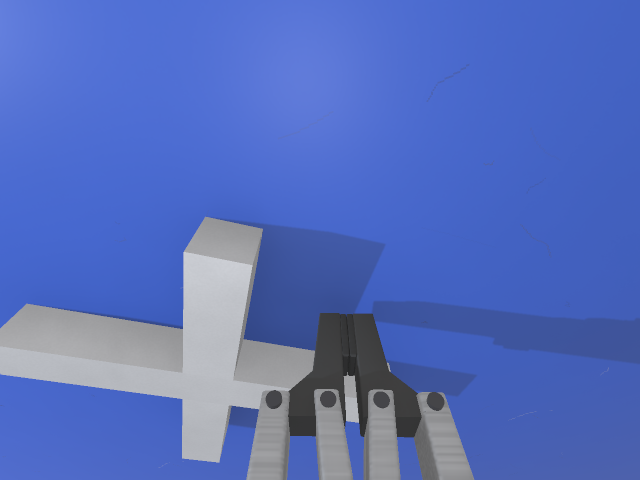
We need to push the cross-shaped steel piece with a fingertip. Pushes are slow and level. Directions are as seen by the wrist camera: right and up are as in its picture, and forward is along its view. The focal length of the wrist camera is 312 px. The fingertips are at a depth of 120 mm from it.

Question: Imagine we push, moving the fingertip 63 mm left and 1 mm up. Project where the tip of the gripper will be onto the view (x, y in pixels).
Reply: (179, 320)

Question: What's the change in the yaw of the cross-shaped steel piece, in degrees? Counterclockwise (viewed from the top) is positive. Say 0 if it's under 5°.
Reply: 24
